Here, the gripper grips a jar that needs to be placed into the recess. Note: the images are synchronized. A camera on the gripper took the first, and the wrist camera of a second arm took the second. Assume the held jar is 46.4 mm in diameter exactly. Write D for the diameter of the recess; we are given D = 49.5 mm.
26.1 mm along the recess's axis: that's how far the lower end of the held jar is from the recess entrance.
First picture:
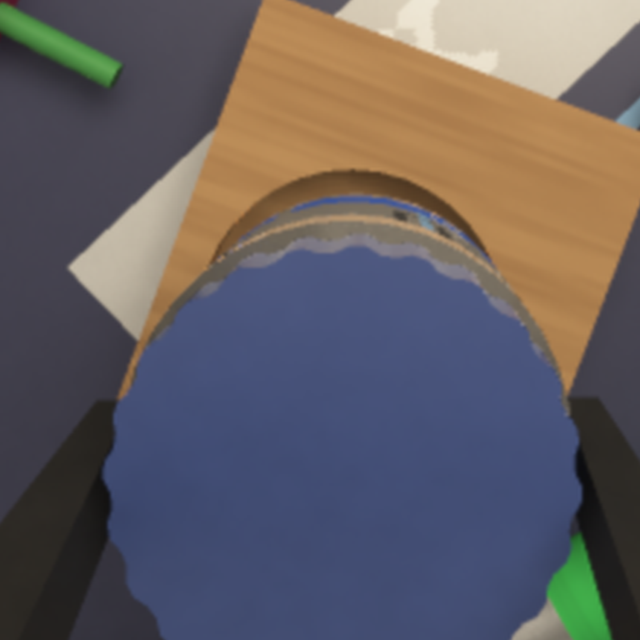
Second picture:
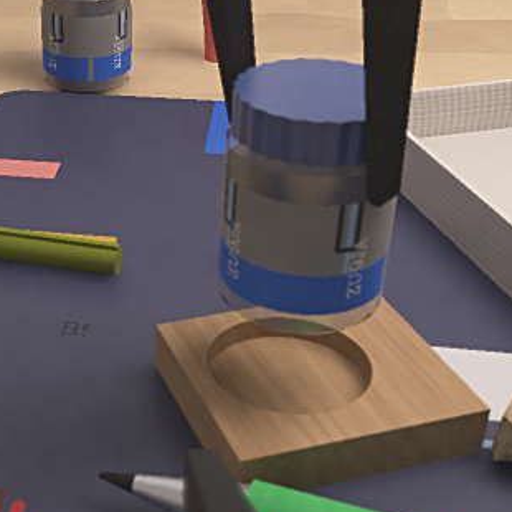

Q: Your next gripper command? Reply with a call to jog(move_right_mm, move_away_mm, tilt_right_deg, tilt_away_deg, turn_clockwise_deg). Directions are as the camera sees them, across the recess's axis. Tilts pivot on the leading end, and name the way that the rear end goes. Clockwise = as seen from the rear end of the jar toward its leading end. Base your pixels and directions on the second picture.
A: jog(-0.5, 1.4, 0, 0, 0)

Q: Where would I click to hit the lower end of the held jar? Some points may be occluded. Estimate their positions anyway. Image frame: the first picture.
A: [356, 357]

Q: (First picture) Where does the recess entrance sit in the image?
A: [351, 322]

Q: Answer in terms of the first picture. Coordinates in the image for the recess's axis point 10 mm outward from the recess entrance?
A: [350, 333]

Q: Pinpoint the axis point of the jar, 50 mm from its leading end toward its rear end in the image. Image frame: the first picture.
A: [347, 447]

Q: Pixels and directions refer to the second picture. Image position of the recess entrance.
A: [288, 362]

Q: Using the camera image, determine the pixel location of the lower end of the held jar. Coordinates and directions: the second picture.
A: [297, 292]

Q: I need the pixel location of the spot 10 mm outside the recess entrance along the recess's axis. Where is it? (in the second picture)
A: [291, 335]

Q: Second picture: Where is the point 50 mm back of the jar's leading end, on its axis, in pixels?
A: [314, 134]

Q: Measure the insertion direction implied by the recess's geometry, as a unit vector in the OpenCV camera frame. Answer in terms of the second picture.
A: [0.02, 0.85, 0.52]

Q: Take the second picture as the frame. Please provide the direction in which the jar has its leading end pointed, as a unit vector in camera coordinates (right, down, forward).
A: [0.02, 0.85, 0.52]

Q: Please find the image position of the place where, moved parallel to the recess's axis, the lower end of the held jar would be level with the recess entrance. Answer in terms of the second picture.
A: [290, 365]

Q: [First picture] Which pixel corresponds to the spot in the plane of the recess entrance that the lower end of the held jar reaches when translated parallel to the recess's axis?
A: [359, 327]

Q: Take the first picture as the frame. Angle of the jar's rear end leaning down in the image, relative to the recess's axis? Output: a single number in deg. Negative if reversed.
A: 0.0
